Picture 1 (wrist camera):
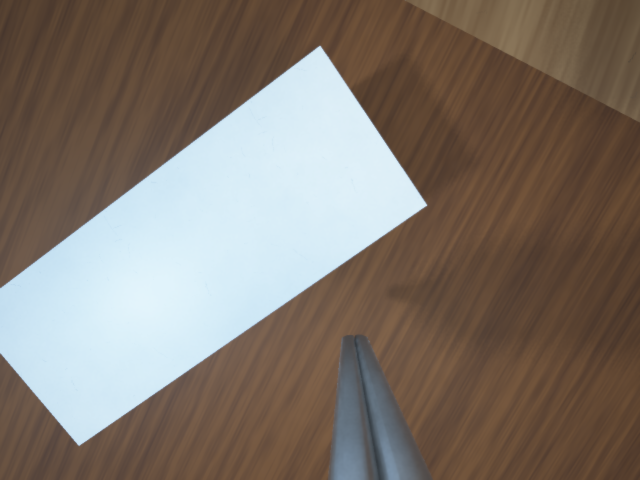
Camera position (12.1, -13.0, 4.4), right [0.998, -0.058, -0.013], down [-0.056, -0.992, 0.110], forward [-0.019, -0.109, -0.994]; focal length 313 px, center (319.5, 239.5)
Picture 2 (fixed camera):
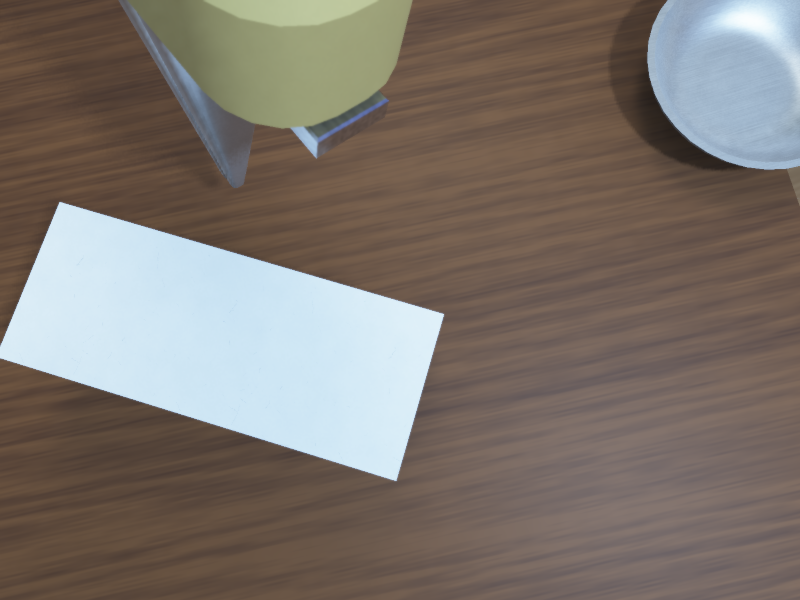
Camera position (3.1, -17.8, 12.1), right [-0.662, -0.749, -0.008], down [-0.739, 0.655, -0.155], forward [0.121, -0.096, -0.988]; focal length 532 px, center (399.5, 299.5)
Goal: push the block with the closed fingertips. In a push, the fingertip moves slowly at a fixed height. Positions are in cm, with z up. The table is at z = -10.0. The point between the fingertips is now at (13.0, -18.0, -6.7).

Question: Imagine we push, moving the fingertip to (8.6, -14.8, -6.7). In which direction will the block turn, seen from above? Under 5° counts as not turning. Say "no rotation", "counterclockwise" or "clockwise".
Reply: no rotation

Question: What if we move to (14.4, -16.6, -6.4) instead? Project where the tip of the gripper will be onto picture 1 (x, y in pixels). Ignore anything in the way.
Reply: (393, 304)

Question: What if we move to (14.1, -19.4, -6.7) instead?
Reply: (386, 373)

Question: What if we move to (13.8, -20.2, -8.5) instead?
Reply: (371, 369)

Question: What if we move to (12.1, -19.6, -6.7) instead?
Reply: (332, 382)
